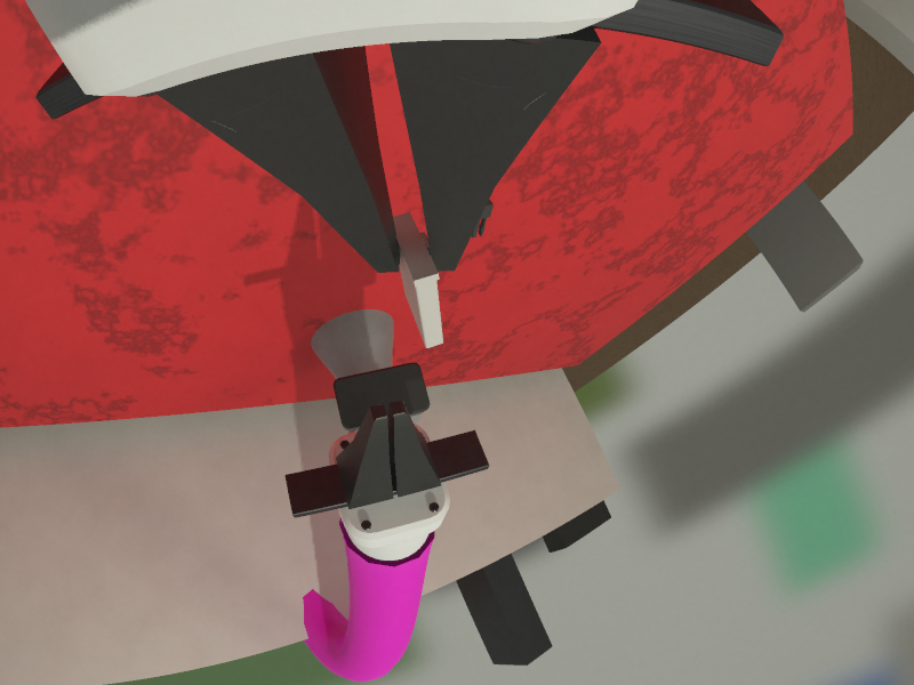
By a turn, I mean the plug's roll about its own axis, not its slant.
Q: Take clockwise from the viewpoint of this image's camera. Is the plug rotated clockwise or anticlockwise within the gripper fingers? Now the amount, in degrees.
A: 21 degrees anticlockwise
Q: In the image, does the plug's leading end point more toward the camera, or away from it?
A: away
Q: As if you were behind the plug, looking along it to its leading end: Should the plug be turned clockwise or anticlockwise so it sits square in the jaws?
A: clockwise
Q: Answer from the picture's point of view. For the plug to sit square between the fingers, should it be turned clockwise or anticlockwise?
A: clockwise
